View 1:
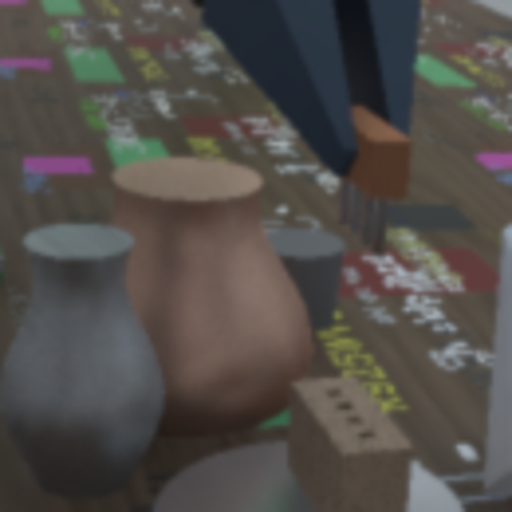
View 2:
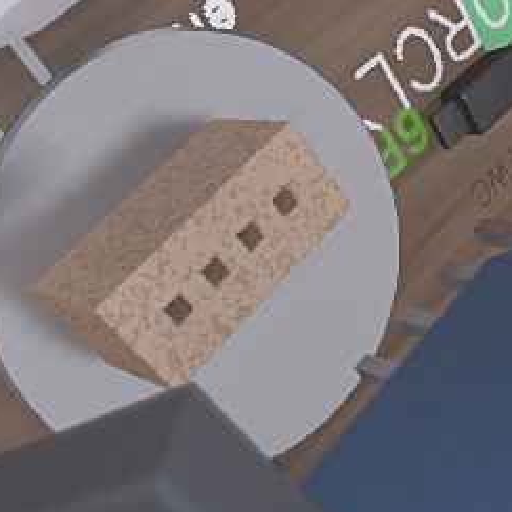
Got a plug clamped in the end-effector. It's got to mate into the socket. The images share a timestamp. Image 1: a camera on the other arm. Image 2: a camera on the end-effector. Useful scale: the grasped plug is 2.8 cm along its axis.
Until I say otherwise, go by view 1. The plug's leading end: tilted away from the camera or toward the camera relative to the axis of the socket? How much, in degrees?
0°
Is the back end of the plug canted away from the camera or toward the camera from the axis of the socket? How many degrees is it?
0°
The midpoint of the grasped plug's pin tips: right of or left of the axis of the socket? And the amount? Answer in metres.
0.000 m
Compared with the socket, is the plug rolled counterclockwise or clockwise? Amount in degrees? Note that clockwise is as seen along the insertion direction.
0°
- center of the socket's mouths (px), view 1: (349, 412)
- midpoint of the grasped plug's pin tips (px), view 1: (359, 238)
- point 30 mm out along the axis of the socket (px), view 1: (356, 302)
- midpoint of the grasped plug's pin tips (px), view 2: (425, 296)
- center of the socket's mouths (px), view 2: (235, 254)
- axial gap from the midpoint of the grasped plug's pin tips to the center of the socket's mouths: 0.046 m
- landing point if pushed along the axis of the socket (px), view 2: (237, 256)
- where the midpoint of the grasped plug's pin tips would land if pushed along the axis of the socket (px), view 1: (347, 412)
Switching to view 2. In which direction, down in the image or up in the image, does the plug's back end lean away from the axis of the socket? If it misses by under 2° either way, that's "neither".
neither
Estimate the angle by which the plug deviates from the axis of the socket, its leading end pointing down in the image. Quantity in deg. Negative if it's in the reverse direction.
0
